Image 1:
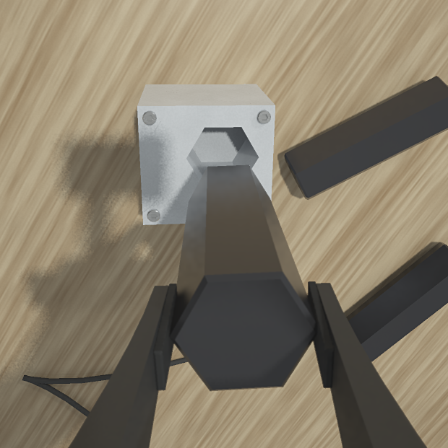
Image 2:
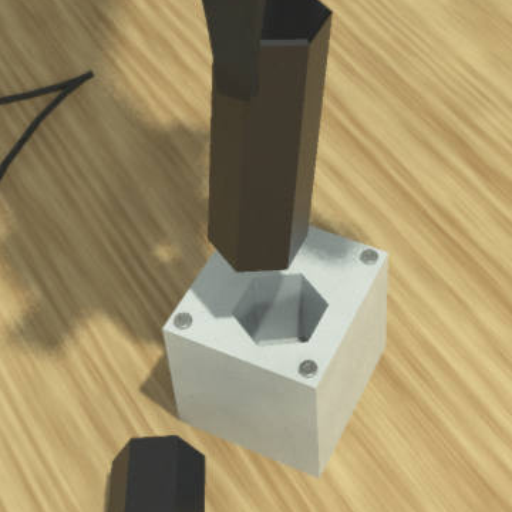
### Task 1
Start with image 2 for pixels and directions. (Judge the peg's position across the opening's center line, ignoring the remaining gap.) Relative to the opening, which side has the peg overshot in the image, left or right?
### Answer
Left
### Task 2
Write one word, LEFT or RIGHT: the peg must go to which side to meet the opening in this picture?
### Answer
RIGHT
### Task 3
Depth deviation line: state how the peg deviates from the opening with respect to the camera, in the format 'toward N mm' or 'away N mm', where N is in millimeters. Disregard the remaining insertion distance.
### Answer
away 3.7 mm
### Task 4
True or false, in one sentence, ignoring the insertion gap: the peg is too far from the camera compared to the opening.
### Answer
True, it is too far from the camera.
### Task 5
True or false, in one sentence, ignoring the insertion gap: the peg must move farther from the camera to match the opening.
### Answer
False, it must not move farther from the camera.
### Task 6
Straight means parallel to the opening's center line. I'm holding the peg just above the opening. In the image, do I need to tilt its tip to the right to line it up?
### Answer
Yes
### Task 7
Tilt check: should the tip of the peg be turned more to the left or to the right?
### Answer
right
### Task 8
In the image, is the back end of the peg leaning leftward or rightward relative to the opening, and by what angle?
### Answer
Rightward, 6°
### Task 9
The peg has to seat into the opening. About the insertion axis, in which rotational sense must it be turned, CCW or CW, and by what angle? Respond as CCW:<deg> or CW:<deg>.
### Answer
CW:2
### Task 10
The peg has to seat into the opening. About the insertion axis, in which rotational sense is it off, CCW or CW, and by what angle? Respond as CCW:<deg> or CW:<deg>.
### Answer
CCW:2
